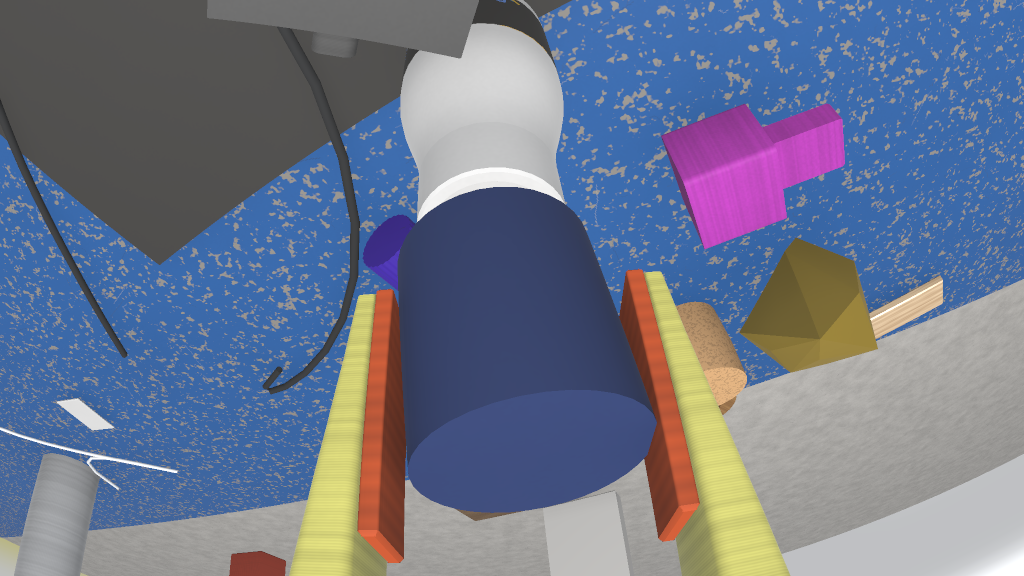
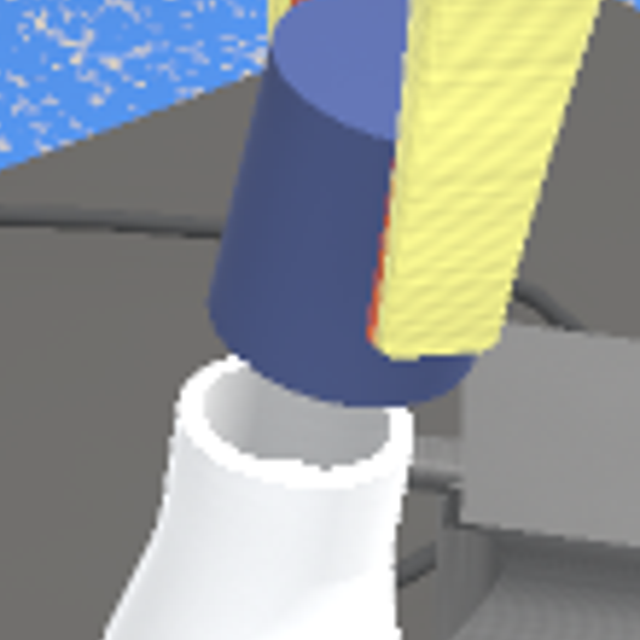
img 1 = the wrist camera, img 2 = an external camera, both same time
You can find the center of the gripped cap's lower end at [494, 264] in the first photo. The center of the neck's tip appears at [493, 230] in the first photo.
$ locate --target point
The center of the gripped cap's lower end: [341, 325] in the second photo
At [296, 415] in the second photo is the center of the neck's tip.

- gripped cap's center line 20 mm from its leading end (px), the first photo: [518, 381]
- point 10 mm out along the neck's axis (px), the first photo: [497, 277]
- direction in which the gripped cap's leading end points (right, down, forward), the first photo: [-0.16, -0.71, 0.69]
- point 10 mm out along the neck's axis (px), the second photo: [311, 331]
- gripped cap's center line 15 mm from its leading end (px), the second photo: [375, 202]
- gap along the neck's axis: 10.3 mm
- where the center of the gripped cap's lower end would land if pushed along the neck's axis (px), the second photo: [325, 412]
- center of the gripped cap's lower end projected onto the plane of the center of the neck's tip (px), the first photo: [490, 215]
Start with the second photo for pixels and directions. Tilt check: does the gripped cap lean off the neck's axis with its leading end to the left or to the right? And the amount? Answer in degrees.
4° left
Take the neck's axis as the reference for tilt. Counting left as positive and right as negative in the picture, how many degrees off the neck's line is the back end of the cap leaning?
-4°
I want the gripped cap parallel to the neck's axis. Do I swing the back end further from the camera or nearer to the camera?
further
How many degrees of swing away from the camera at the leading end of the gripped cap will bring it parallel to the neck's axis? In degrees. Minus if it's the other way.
-3
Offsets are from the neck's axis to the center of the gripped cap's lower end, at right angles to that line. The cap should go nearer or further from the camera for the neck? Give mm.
Nearer, 1.4 mm.
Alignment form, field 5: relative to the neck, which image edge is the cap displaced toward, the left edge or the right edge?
Right edge
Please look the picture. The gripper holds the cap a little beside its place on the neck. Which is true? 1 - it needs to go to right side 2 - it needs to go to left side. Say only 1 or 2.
2
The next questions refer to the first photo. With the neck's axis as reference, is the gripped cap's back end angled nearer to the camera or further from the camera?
nearer
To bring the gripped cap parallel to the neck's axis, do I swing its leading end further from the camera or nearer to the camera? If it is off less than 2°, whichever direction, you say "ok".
nearer
